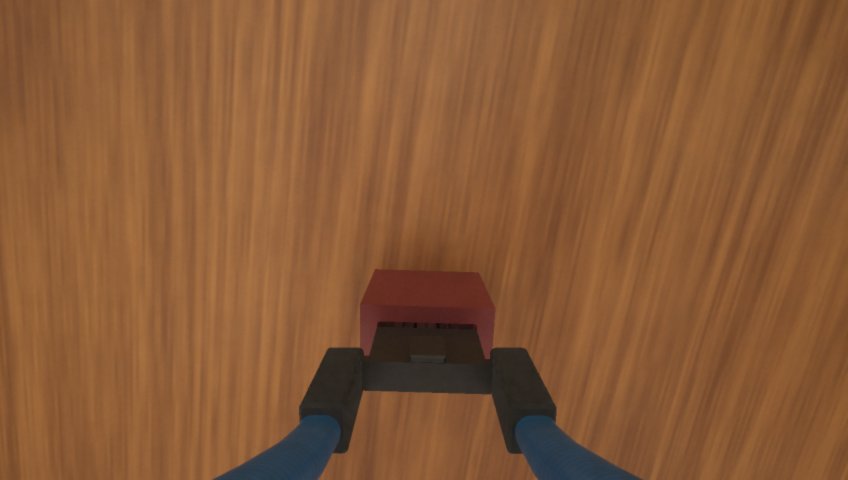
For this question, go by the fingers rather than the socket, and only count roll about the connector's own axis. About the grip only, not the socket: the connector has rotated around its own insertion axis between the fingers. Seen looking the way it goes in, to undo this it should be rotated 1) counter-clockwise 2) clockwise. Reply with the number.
1

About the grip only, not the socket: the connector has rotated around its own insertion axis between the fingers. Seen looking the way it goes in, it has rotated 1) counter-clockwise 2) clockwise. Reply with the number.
2

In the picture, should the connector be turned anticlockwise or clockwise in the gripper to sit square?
anticlockwise
